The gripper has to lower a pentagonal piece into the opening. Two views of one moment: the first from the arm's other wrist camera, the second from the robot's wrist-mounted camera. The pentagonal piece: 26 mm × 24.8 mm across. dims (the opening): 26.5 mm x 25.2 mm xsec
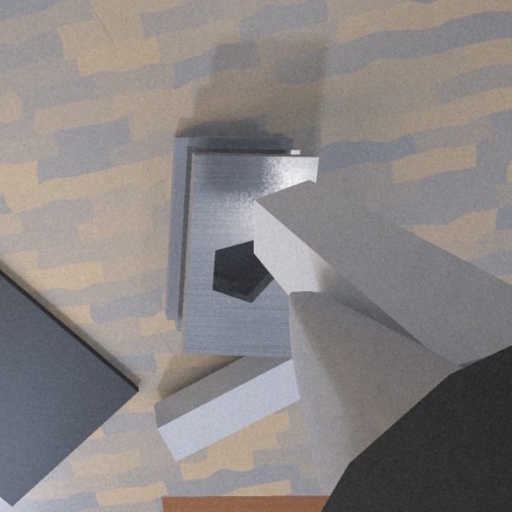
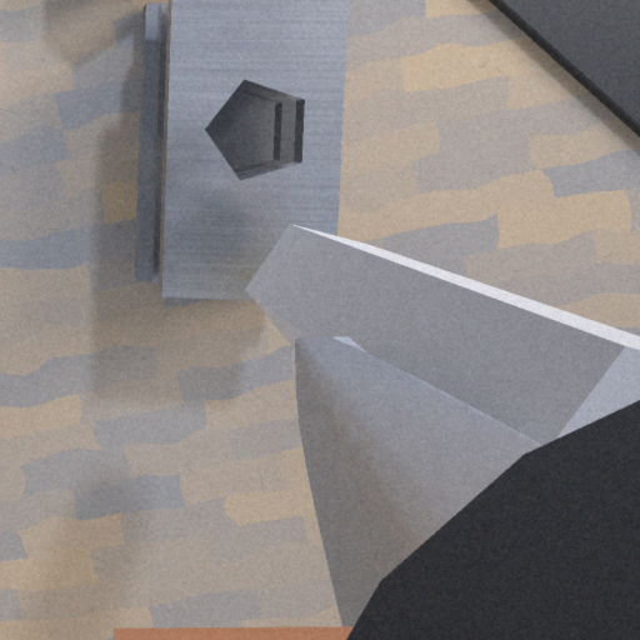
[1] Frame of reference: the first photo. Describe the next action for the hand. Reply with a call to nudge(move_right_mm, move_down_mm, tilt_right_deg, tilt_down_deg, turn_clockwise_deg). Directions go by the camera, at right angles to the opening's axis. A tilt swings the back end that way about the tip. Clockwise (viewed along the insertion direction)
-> nudge(-0.4, 32.0, 0, 0, 5)

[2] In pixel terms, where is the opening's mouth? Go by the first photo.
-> (243,271)

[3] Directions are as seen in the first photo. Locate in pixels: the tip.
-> (293,224)

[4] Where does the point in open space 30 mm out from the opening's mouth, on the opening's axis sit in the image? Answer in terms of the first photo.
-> (270,309)

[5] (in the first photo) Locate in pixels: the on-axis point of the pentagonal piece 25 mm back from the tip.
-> (334,257)

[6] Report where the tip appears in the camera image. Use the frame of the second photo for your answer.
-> (313,286)

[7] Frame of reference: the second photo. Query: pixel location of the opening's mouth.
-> (258,130)

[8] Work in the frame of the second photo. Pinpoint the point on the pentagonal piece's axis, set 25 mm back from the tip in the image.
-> (374,320)

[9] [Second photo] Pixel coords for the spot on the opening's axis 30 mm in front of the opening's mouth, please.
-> (302,129)

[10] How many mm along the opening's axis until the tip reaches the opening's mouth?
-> 40.1 mm

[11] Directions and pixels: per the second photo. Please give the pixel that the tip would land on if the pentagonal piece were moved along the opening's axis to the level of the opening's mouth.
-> (253,251)

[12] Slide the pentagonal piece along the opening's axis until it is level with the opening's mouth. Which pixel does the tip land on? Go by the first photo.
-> (250,190)
